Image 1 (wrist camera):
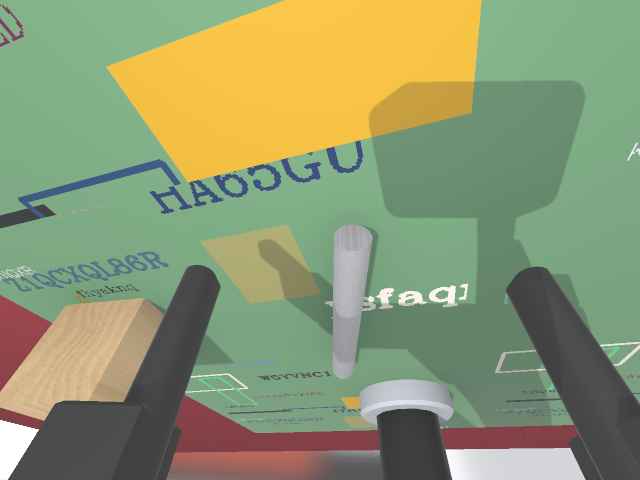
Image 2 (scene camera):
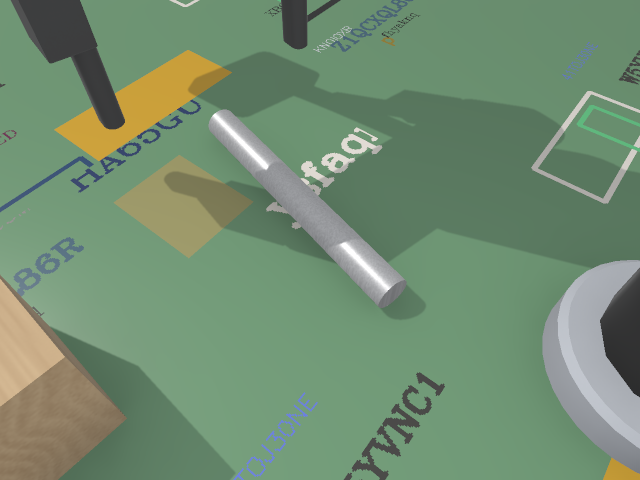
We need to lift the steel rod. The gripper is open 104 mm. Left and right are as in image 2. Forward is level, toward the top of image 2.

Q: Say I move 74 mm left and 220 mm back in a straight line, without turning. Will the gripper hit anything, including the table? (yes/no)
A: yes
